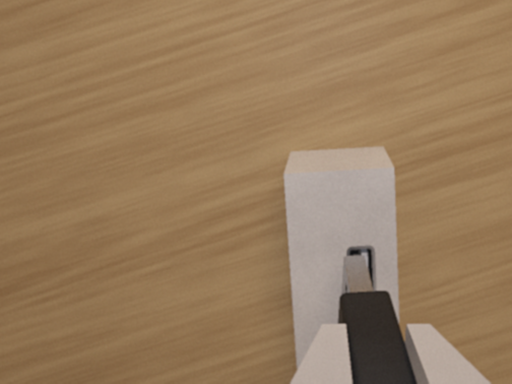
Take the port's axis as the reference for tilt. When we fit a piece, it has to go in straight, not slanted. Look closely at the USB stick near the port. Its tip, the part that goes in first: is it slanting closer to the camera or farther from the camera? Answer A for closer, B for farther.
A

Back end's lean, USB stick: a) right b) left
a

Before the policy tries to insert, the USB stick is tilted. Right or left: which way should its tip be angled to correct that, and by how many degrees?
Right, 4 degrees

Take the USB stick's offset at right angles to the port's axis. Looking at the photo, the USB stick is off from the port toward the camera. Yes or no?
Yes

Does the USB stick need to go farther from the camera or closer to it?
Farther from the camera, by 3.0 mm.

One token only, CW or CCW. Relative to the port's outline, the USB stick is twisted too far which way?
CW

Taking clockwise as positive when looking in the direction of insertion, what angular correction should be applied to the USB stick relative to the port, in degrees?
-5°

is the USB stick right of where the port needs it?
no

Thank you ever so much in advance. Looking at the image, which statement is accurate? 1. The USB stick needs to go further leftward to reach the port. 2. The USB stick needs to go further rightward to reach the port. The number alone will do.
2
